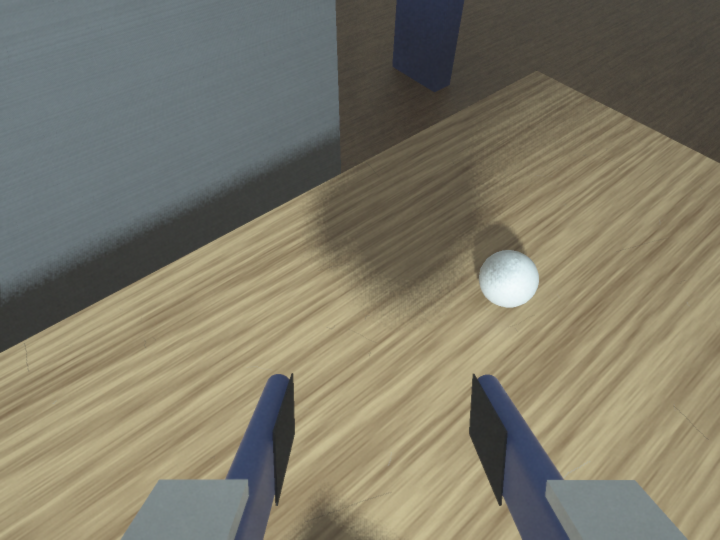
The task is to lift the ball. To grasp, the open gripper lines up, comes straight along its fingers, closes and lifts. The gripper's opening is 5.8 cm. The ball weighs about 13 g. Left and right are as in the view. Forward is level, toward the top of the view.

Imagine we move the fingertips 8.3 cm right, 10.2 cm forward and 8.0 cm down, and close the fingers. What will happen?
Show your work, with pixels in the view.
Open fingertips: (460, 290) and (556, 290)
Their height above the table: 1.6 cm
Way in: clear.
The fingers overlap it by 1.2 cm from their tips.
Width at the pads: 3.2 cm
Once gripped, the pads press on it about 20° from head-on.
Weight: about 13 g
Center of mass: (508, 278)
The pads can hold that.
Answer: It's held firmly, and lifts cleanly.
